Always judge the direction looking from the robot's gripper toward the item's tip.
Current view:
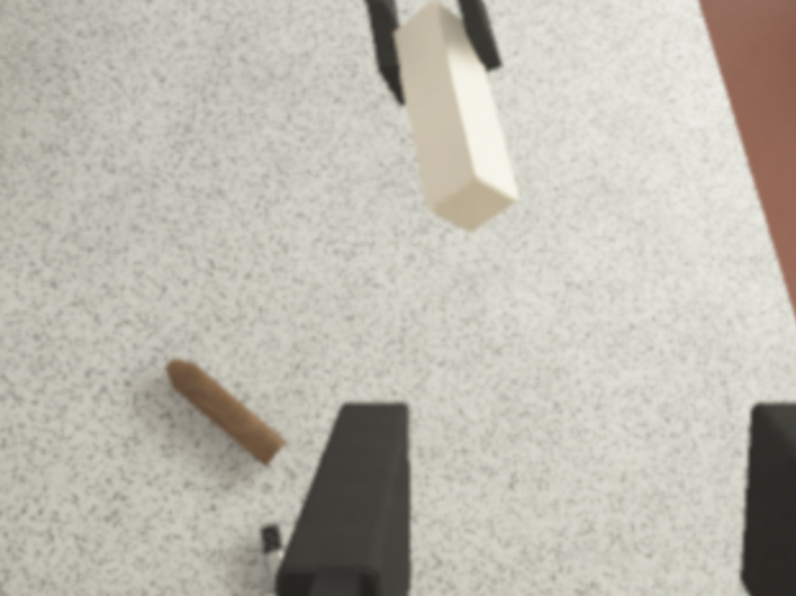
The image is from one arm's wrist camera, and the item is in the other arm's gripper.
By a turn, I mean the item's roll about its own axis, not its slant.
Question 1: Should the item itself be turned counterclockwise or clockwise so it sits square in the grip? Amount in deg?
Counterclockwise, 22 deg
